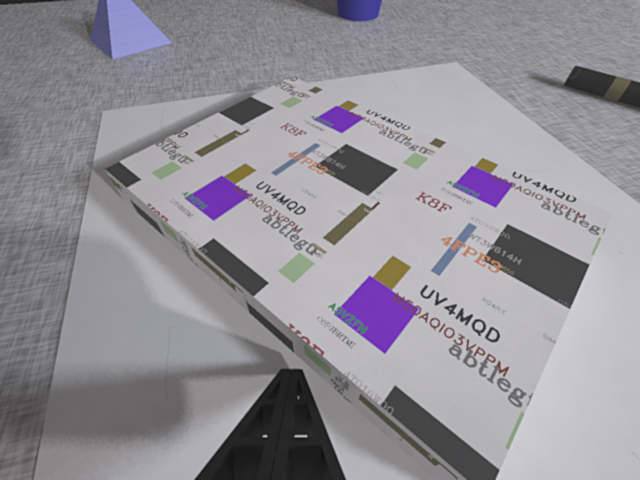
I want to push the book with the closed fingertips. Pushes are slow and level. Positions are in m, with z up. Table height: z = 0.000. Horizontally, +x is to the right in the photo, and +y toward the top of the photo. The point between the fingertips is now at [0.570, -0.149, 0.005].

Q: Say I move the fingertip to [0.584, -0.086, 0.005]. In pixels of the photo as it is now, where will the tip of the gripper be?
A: [327, 245]

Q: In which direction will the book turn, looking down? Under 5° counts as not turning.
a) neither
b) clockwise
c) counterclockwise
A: a

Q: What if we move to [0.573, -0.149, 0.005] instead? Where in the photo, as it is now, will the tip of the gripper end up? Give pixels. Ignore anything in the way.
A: [301, 374]

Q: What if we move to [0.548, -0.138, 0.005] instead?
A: [238, 346]
